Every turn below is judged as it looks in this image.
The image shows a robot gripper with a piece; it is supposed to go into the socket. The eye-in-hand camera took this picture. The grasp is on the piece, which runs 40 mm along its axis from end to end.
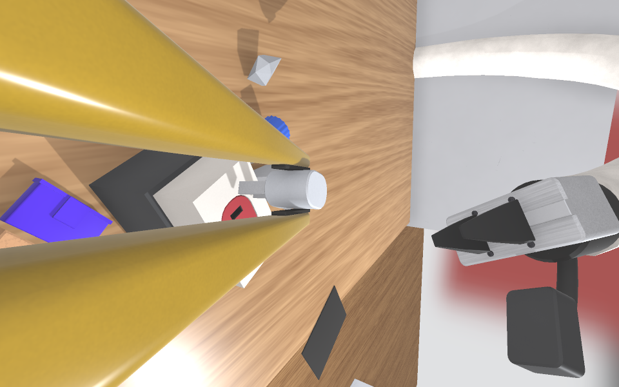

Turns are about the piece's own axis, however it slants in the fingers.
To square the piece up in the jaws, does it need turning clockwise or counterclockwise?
Counterclockwise

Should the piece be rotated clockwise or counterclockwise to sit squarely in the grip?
Counterclockwise
